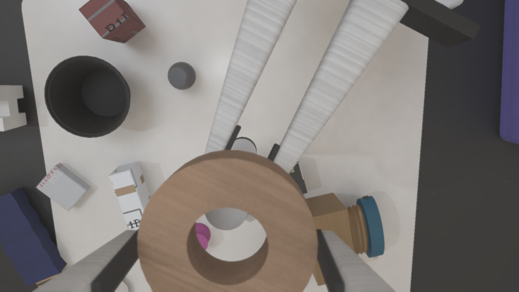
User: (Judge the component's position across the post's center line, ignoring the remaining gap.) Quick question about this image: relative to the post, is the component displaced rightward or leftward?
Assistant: It's displaced rightward.
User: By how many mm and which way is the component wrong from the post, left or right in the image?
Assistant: 3.3 mm right
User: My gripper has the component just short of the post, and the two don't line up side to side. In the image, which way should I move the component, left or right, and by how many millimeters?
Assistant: Left, 3.3 mm
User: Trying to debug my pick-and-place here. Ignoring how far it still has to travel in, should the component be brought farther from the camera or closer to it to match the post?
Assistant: Closer
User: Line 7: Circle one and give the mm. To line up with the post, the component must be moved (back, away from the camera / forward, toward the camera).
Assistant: Forward, toward the camera, 4.0 mm
